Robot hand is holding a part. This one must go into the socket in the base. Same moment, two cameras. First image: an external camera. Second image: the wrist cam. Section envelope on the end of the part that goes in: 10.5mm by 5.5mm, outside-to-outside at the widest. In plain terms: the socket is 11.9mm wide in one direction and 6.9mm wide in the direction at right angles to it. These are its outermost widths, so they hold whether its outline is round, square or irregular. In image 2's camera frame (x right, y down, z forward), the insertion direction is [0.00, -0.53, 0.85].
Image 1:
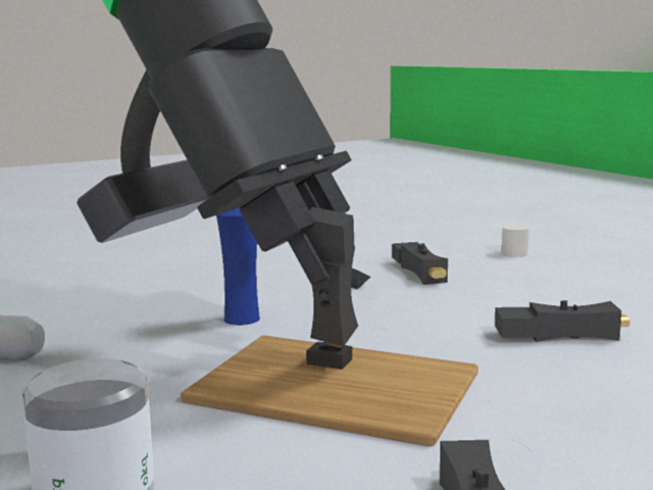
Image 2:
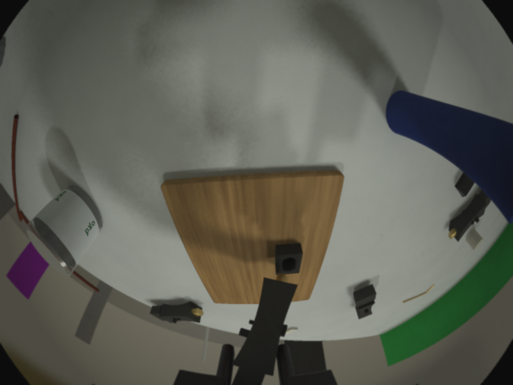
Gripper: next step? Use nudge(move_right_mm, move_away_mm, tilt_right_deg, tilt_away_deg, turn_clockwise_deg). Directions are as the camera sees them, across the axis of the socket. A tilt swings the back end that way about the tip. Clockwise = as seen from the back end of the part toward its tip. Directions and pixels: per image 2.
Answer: nudge(4.4, -4.0, 18, -3, -4)
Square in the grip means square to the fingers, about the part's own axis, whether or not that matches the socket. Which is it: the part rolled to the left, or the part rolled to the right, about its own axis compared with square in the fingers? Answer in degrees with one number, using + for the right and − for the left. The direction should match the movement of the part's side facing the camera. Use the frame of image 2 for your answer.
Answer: -1.0
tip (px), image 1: x=335, y=342
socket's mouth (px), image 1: x=329, y=348
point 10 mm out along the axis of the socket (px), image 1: x=329, y=328
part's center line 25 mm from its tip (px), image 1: x=332, y=299
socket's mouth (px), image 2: x=288, y=265
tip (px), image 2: x=281, y=277
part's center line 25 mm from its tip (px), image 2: x=269, y=321
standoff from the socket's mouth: 5 mm
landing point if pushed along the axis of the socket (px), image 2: x=281, y=270
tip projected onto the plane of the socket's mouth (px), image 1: x=335, y=352
